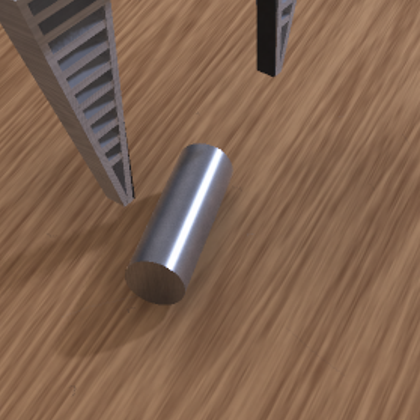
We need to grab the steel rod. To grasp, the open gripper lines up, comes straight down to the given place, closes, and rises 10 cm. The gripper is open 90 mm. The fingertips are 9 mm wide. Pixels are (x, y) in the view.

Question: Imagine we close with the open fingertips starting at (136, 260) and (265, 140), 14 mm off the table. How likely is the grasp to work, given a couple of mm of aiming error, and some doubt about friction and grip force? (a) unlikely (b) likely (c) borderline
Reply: a
